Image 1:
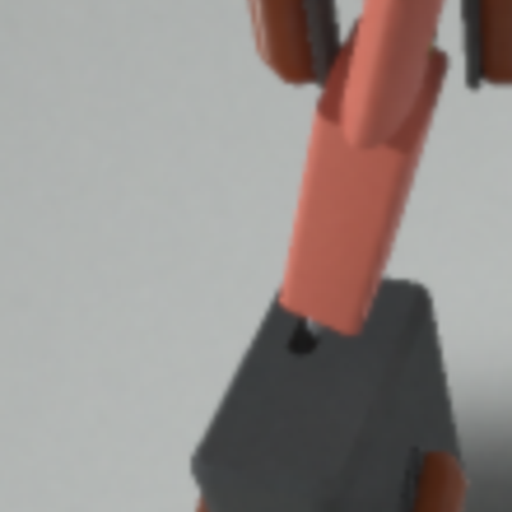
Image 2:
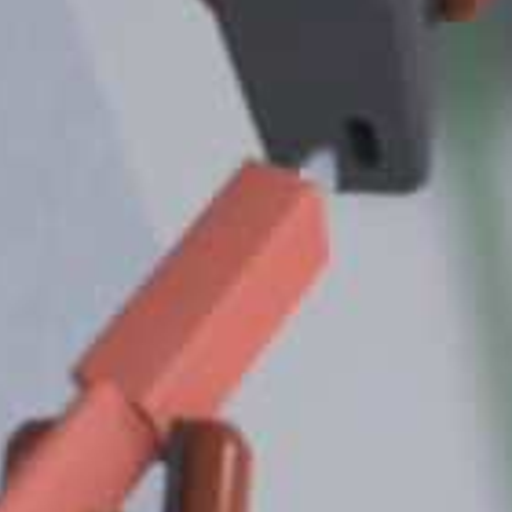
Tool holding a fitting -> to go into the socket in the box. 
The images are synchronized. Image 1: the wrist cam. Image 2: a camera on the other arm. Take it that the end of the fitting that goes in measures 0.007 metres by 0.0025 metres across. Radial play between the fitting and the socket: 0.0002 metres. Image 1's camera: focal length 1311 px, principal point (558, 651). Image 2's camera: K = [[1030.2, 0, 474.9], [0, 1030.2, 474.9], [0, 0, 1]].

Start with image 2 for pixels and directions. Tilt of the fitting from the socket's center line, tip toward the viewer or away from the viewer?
Away

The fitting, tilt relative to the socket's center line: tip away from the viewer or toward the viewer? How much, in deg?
Away, 5°

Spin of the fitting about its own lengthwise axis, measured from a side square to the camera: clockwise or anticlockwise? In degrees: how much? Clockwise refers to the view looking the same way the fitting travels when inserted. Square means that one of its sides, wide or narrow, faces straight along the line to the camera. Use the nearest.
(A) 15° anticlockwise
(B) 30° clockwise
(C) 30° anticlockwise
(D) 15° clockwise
C

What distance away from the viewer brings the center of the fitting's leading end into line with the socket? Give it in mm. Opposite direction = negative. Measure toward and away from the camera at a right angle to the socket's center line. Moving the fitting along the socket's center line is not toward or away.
0.6
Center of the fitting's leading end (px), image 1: (326, 314)
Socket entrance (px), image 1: (310, 328)
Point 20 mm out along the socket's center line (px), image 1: (257, 144)
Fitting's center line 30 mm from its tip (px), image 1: (382, 90)
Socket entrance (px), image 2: (361, 143)
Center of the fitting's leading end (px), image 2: (326, 163)
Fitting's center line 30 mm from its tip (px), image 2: (130, 415)
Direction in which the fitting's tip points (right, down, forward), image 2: [0.45, -0.78, 0.43]
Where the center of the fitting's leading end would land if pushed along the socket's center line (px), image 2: (329, 135)
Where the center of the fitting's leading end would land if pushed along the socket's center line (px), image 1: (333, 340)
